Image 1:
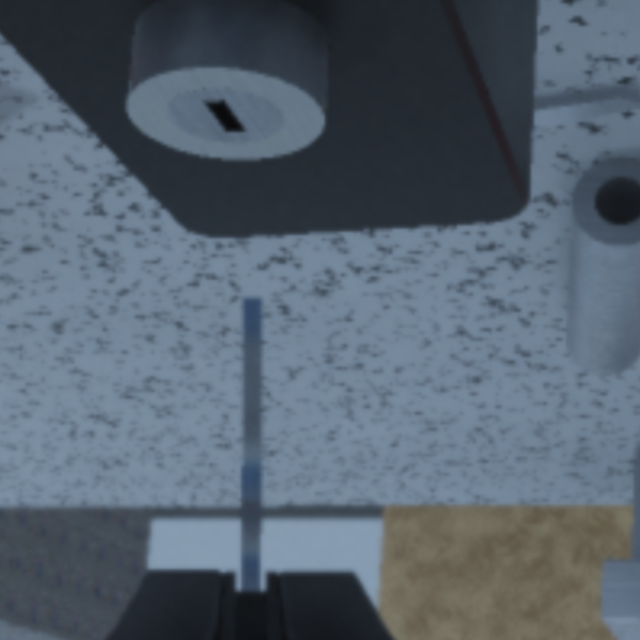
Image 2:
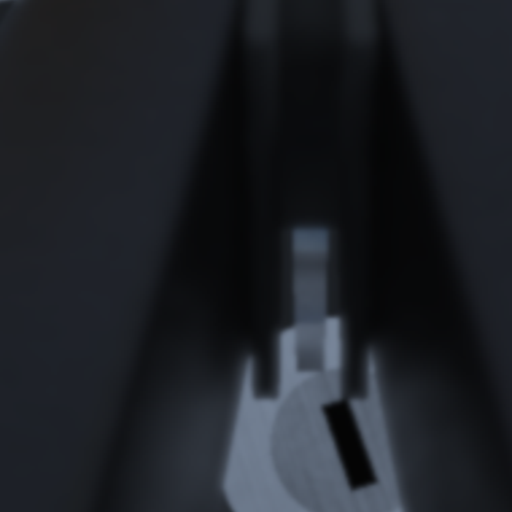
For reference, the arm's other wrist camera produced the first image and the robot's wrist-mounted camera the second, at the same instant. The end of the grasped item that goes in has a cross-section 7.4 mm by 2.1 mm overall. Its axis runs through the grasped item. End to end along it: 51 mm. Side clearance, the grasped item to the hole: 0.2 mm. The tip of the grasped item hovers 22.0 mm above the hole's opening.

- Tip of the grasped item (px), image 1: [253, 299]
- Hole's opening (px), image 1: [225, 116]
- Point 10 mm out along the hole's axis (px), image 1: [218, 198]
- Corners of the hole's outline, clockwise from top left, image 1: [203, 101], [224, 99], [246, 130], [226, 132]
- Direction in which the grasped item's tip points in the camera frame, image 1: [0.01, -0.99, 0.15]
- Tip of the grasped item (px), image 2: [310, 357]
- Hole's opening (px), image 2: [349, 443]
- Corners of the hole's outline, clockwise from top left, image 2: [320, 405], [347, 397], [378, 483], [350, 492]
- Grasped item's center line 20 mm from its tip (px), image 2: [310, 226]
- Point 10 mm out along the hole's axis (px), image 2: [360, 404]
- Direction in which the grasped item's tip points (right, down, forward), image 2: [0.00, 0.61, 0.80]
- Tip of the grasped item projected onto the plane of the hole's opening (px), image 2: [291, 450]
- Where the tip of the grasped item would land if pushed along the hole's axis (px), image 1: [268, 116]
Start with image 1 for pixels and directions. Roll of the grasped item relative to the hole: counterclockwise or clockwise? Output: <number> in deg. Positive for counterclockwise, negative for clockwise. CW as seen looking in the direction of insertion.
-19
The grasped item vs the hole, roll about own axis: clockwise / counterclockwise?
Clockwise
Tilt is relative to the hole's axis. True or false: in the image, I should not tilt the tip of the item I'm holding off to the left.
True
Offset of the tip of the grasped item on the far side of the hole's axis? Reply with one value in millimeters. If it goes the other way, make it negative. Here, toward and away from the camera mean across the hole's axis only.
-0.9
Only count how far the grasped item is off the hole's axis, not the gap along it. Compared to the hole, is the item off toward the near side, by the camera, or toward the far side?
Toward the near side, 0.9 mm.
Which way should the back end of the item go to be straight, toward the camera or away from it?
Toward the camera, by 4°.
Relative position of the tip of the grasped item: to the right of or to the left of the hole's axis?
Right
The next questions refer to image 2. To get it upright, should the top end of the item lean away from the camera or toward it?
toward
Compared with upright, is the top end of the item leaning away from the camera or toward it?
away
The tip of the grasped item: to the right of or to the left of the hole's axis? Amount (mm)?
4.6 mm left
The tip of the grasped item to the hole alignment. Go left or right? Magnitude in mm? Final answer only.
4.6 mm right
